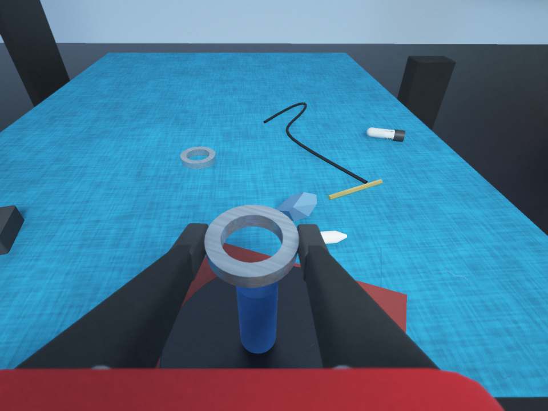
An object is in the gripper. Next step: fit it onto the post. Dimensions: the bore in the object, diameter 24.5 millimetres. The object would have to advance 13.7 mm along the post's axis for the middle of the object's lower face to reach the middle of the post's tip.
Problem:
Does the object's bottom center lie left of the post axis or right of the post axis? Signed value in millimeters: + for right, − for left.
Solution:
-1.6
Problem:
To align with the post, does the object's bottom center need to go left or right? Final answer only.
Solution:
right
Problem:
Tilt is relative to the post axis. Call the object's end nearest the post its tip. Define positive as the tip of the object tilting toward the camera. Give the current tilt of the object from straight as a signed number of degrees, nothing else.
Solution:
-5
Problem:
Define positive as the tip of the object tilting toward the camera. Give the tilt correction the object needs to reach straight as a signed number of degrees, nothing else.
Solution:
5
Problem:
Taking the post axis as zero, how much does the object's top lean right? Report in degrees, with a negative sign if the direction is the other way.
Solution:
0
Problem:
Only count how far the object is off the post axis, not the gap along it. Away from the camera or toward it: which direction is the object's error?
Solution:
Away from the camera.
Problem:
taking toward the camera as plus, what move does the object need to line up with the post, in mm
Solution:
+3.6 mm
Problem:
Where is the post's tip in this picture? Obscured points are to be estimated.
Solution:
[257, 277]
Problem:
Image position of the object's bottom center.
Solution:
[252, 248]
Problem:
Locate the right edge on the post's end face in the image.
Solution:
[273, 276]
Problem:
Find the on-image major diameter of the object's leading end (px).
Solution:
91 px
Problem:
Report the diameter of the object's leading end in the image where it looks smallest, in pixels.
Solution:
71 px
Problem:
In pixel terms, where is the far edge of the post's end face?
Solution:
[256, 264]
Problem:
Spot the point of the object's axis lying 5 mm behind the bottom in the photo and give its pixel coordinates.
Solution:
[252, 240]
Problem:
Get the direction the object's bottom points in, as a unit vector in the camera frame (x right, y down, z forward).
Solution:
[-0.02, 0.73, 0.69]
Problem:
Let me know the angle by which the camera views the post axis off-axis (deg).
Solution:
39 degrees
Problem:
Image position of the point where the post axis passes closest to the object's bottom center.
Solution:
[256, 255]
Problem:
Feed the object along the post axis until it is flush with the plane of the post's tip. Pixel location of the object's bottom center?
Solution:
[253, 270]
